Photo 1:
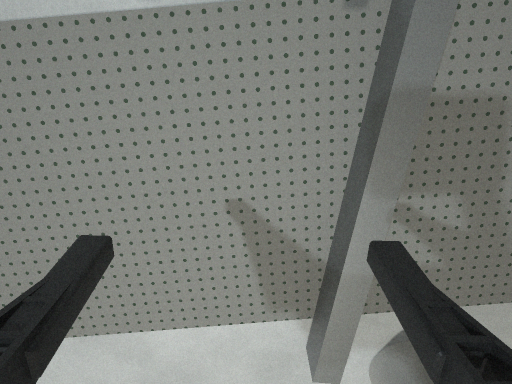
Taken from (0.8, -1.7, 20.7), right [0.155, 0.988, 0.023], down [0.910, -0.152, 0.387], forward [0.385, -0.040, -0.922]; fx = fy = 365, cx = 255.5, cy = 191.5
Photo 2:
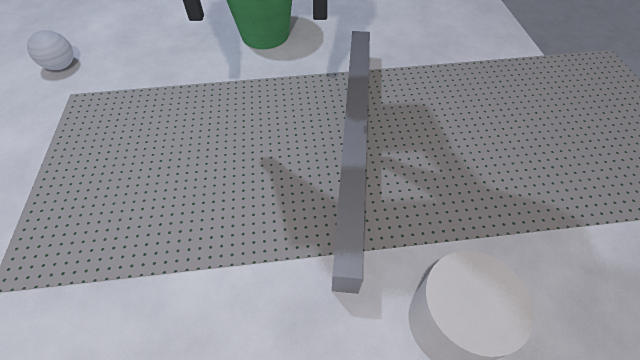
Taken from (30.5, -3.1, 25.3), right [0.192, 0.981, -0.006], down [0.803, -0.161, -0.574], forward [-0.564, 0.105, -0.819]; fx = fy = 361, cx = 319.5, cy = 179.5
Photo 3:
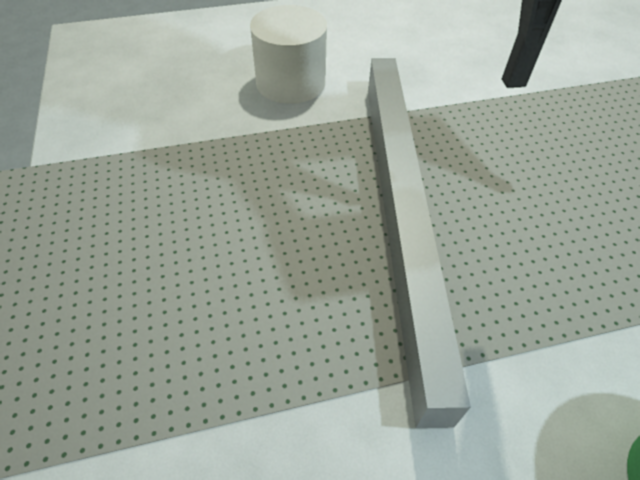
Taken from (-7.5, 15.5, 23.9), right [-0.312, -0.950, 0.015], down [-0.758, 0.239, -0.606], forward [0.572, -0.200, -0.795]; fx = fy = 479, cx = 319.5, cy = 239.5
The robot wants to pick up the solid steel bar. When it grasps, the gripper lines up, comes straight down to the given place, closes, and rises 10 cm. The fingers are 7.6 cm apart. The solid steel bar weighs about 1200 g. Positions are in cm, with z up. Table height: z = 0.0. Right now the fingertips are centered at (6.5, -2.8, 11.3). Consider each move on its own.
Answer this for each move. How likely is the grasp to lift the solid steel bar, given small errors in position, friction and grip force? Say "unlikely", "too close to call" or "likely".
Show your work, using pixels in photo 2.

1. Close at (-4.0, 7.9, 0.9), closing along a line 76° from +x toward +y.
Open fingertips: (324, 41) and (391, 43)
Their height above the table: 0.9 cm
Way in: clear.
Between the pads: nothing. They close 0.8 cm to the side of it.
Answer: unlikely

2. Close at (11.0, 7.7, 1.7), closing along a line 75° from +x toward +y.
Open fingertips: (356, 133) and (444, 137)
Their height above the table: 1.7 cm
Way in: a finger hits the solid steel bar at (346, 120).
Answer: unlikely

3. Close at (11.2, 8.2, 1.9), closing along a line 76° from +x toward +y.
Open fingertips: (361, 133) and (450, 136)
Their height above the table: 1.9 cm
Way in: a finger hits the solid steel bar at (352, 122).
Answer: unlikely
